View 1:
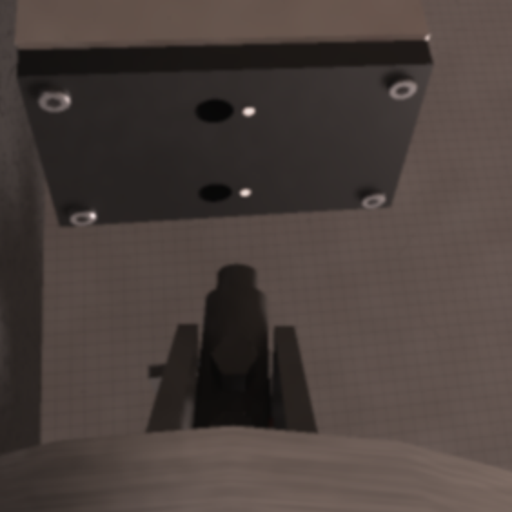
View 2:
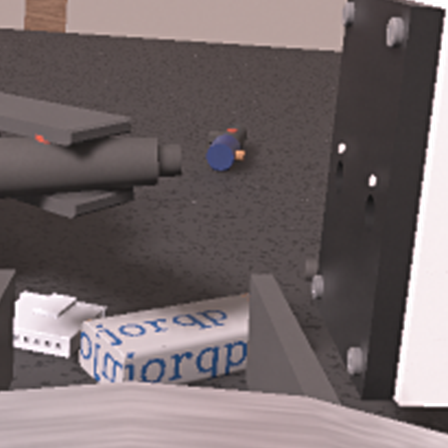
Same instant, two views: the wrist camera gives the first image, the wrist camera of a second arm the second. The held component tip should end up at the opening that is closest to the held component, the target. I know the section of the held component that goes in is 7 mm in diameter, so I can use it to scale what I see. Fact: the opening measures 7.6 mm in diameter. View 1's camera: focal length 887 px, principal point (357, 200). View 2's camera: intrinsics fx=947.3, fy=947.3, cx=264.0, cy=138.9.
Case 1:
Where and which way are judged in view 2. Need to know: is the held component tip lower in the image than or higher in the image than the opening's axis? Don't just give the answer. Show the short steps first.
Leading end at (181, 160), opening at (339, 177)
Gap along the axis ≈ 35.7 mm
Pushed straight in, it lands at (340, 170)
Its miss has a component of 7.0 px toward the top of the picture
Scale that way ≈ 4.45 px/mm
Offset = 7.0 / 4.45 = 1.6 mm
Final answer: Higher
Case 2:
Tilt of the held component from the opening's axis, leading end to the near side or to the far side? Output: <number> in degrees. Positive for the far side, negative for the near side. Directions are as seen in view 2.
-2
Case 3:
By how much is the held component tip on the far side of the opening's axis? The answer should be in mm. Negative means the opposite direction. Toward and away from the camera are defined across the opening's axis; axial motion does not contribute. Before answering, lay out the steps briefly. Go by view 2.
View 2: leading end at (181, 160), opening at (339, 177)
View 1: leading end at (237, 273), opening at (214, 111)
Let g be the gap along the axis, d the offset away from view 2's camera, and s the offset downward in view 2
s ≈ -1.6 mm
In view 2 it looks 34.7 mm out along the axis: 0.97 g + 0.23 d = 34.7
In view 1 it looks 28.0 mm out along the axis: 0.78 g - 0.61 d + 0.12 s = 28.0
Solving: g = 35.9 mm, d = -0.4 mm
Final answer: -0.4
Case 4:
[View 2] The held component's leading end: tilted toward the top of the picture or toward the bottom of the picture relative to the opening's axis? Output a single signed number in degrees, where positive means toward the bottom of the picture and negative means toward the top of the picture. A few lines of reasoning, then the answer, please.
Leading end at (181, 160)
30 mm back along its center line: (41, 166)
If it were straight, that would be at (41, 151)
The difference has a component of 14.7 px toward the bottom of the picture
At about 4.65 px/mm, that's 14.7 / 4.65 = 3.2 mm
Its rear end leans asin(3.2 / 30) = 6° that way, so its leading end points toward the top of the picture
Final answer: -6
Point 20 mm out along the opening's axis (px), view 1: (221, 197)
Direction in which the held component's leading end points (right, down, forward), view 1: [-0.04, -0.83, 0.55]
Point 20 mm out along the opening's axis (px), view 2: (251, 171)
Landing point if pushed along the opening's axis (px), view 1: (222, 110)
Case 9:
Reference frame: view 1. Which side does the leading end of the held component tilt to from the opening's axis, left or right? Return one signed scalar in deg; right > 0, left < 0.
6
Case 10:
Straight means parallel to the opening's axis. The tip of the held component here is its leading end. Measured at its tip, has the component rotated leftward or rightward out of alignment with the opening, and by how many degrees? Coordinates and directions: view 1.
Rightward, 6°
